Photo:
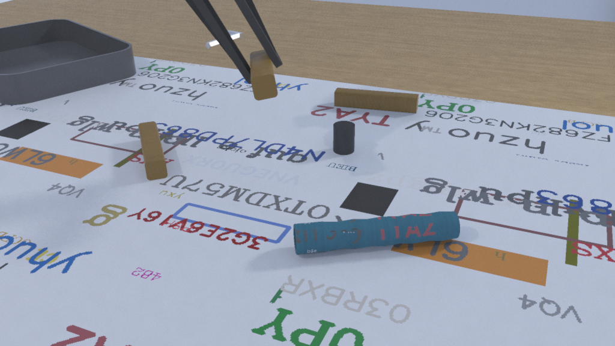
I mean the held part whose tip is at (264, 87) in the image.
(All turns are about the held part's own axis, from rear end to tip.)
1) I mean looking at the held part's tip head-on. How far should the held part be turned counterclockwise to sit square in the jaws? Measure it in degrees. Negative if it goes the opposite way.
20
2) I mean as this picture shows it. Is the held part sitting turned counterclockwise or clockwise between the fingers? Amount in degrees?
Clockwise, 20°
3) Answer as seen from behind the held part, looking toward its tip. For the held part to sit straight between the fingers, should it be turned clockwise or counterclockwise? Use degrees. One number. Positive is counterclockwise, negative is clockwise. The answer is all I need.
-20
